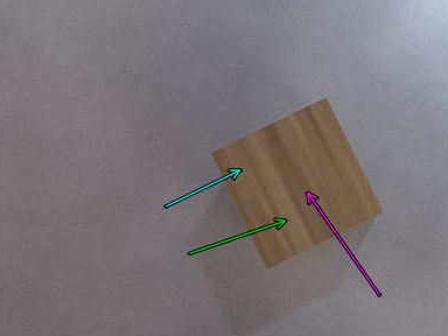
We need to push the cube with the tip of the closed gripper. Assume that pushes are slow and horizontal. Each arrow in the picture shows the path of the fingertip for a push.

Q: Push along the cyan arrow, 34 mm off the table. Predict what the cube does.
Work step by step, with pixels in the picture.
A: The push goes from [165, 206] to [239, 170].
In the picture, it goes mostly right.
The center of mass is at [301, 186].
The push's line passes above the center of mass.
Pushing right, above the center of mass, turns it clockwise.
Answer: It slides, and turns clockwise by about 15° (seen from above).
